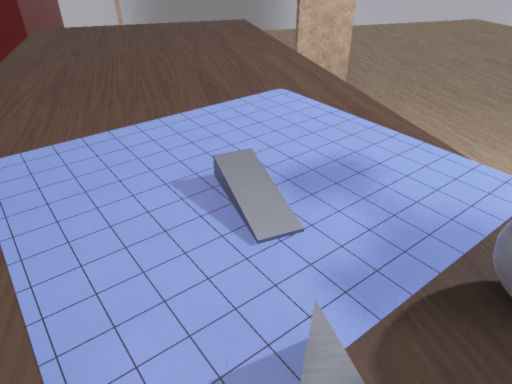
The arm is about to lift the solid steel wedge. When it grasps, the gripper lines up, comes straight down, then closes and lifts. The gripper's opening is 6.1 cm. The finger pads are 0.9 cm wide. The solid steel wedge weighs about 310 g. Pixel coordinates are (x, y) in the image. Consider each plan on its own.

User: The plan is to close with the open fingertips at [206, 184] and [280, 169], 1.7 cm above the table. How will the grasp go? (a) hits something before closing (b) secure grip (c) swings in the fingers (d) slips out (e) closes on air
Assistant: e

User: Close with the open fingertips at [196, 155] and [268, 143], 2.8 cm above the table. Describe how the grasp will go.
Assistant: The fingers miss it, and close on air.

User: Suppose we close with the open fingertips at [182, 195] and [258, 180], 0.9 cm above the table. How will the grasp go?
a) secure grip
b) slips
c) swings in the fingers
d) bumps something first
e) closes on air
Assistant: d

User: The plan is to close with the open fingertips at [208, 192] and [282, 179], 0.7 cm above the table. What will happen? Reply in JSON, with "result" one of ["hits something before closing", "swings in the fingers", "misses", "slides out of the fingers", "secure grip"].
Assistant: {"result": "secure grip"}

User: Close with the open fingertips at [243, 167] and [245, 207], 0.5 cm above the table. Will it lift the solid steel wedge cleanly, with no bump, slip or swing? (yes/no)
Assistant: no
